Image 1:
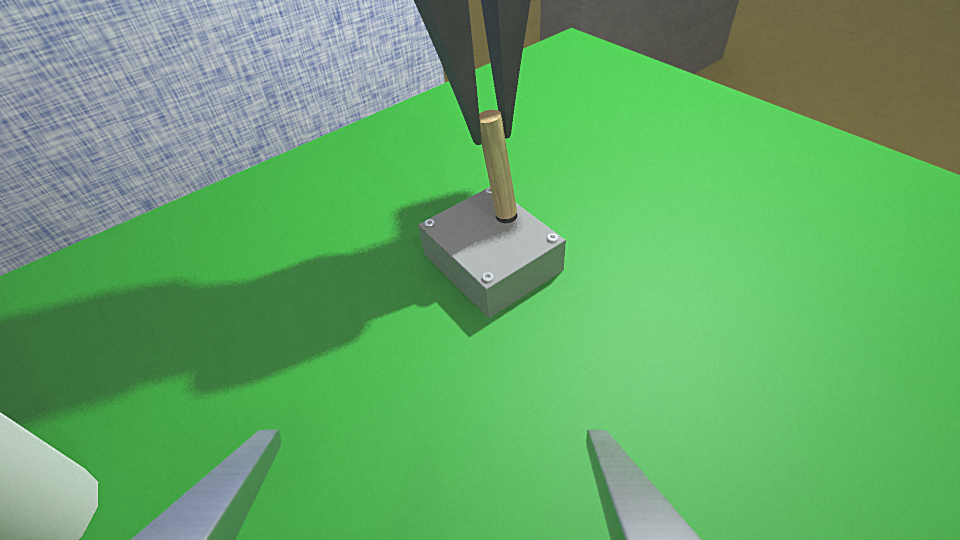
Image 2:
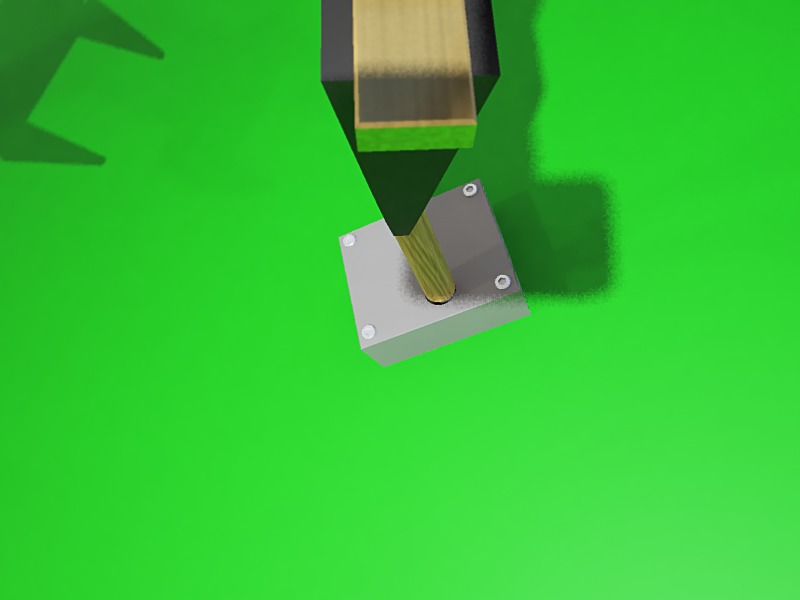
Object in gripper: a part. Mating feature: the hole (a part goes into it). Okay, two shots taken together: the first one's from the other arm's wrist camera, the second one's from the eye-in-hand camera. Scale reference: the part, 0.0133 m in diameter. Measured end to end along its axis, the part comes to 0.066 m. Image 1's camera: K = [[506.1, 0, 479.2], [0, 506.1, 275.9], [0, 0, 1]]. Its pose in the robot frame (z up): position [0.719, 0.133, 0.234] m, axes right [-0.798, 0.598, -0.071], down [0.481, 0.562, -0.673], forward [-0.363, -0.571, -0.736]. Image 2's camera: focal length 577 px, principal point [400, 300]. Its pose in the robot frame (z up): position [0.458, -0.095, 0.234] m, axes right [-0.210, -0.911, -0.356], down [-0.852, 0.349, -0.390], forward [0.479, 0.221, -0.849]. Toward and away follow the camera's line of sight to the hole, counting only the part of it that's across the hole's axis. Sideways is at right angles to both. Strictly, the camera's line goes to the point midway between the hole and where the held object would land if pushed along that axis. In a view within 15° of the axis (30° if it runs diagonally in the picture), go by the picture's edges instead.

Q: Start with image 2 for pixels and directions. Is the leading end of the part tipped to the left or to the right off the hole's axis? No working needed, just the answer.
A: left
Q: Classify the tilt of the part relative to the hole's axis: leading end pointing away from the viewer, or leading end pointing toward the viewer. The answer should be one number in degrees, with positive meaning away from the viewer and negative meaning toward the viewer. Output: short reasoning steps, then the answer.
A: If it were straight, the part would be seen about 30° from end-on
It's seen about 33° from end-on
Its top leans 33 - 30 = 3° away from the viewer, so its leading end points toward the viewer
Answer: -3
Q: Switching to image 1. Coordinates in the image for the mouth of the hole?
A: [506, 216]
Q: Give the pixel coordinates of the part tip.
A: [506, 212]
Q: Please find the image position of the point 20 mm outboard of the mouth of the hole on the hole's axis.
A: [505, 190]
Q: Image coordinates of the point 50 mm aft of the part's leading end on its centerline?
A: [493, 141]
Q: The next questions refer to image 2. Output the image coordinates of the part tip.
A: [439, 287]
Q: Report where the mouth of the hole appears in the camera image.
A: [440, 289]
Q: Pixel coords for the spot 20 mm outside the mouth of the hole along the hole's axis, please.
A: [424, 269]
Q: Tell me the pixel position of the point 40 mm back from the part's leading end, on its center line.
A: [413, 231]
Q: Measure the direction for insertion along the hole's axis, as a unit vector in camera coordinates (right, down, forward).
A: [0.36, 0.39, 0.85]
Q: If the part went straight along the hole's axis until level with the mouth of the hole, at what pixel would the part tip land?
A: [441, 290]
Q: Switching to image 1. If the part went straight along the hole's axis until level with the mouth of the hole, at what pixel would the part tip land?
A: [506, 215]
